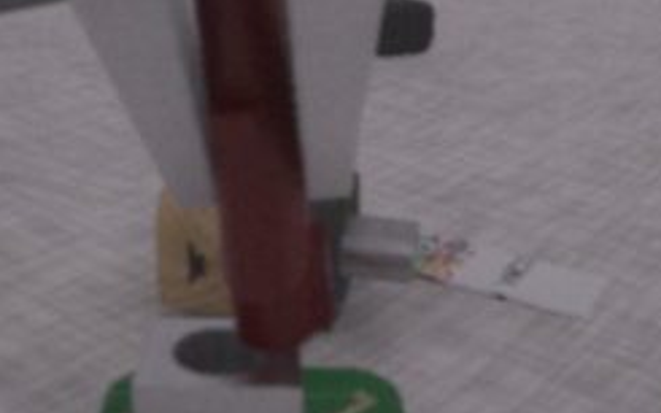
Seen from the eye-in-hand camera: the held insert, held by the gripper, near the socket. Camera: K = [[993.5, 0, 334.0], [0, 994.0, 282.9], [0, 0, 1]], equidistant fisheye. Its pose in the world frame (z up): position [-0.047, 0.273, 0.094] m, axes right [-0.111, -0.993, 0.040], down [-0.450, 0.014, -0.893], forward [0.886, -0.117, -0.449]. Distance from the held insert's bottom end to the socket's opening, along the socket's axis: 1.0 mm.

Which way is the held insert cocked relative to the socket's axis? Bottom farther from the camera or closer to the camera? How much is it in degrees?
6 degrees farther
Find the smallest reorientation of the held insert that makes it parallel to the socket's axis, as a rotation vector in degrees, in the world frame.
[6, 5, 0]
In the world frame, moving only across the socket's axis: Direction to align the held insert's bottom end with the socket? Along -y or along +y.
+y
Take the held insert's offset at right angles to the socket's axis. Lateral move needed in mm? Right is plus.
-8.1 mm
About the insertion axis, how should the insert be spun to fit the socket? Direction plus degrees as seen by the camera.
CCW 6°
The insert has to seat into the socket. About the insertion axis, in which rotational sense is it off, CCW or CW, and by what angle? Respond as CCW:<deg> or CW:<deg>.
CW:6
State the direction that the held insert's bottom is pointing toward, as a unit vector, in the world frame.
[0.09, -0.11, -0.99]
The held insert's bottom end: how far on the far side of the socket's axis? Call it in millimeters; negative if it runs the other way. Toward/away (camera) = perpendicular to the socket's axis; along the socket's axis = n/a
4.7
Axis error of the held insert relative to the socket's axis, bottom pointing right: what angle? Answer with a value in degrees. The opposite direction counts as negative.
6
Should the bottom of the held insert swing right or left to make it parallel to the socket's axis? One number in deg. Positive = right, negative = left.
-6
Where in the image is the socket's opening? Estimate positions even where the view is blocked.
[219, 351]
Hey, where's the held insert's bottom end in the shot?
[277, 328]
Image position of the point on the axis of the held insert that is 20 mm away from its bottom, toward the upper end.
[264, 205]
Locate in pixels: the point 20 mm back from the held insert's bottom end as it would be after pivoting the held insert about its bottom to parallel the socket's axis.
[279, 198]
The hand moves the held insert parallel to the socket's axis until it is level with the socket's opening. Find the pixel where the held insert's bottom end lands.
[277, 334]
